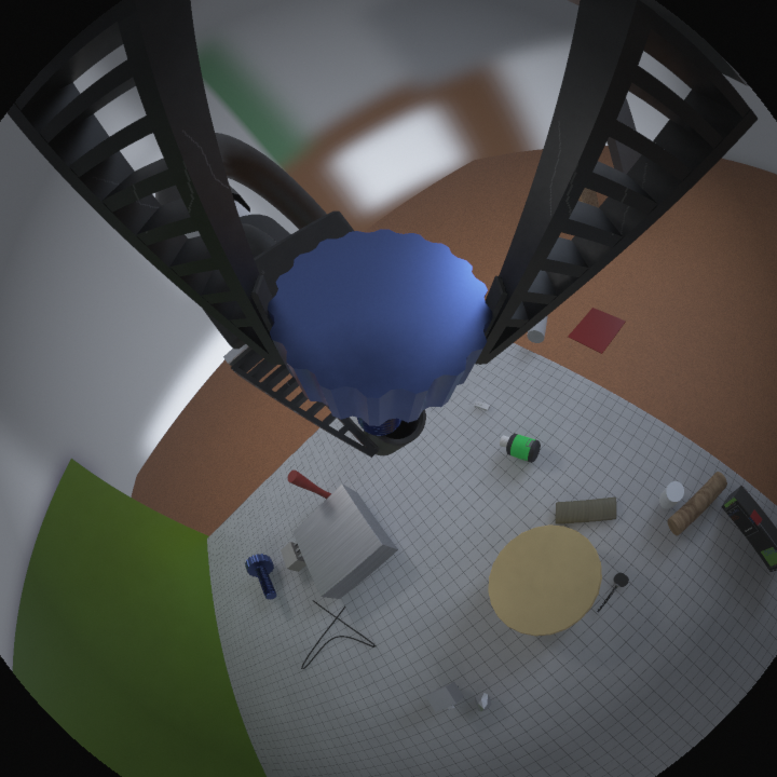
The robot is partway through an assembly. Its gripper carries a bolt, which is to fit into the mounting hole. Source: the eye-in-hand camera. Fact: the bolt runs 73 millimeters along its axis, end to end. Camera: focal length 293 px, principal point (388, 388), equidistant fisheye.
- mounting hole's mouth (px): (397, 415)
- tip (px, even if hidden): (379, 414)
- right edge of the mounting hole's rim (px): (420, 415)
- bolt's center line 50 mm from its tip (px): (379, 350)
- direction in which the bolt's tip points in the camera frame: [-0.03, 0.43, 0.90]
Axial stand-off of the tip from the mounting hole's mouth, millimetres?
Can't tell exactly when looking along the axis: roughly 0 to 6 mm. A look from the side would settle it.
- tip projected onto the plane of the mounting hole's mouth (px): (379, 415)
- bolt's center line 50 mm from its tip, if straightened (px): (395, 375)
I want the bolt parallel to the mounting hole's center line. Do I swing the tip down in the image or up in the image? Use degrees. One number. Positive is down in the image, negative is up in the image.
-8.3
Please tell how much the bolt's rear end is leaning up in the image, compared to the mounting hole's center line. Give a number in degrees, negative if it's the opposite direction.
8.3
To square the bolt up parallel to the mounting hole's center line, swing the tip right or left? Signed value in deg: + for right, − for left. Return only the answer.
-4.8
